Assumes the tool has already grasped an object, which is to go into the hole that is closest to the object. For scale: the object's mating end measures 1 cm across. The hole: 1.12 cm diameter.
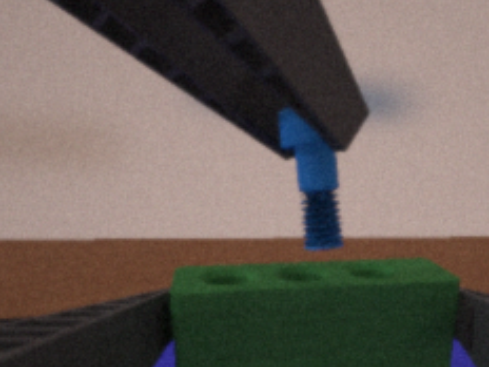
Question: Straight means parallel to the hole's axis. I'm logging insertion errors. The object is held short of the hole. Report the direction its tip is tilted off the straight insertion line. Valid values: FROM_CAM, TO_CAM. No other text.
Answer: TO_CAM
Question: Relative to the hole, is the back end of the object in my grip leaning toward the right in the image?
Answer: No
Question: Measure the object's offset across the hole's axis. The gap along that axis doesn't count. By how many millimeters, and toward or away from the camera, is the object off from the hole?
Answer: 3.2 mm toward the camera.
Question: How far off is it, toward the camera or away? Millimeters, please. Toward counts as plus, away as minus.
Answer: +3.2 mm
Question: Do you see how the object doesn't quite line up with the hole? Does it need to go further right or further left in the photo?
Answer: It needs to go further left.
